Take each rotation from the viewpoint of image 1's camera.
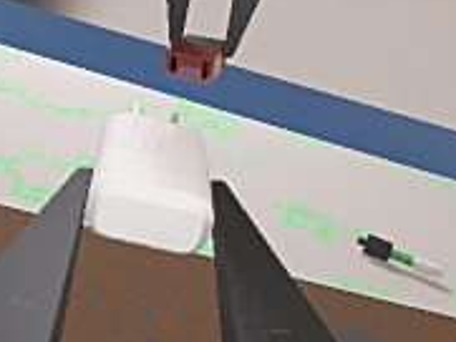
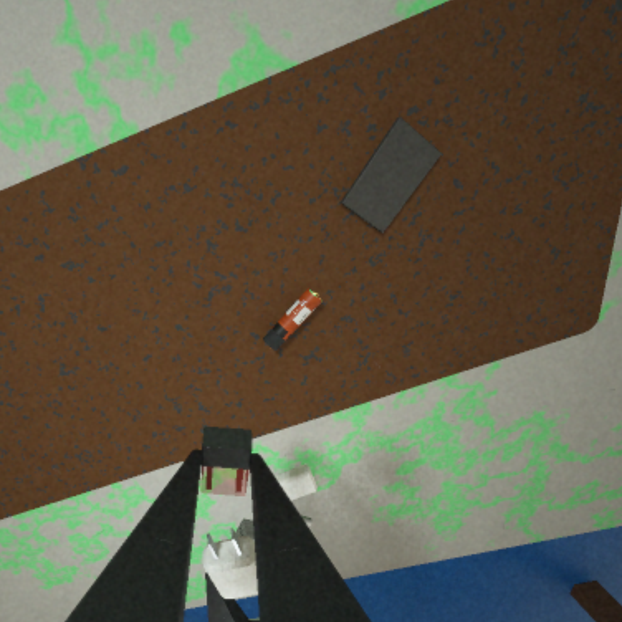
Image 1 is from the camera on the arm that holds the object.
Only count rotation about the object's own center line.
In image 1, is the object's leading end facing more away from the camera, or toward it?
away
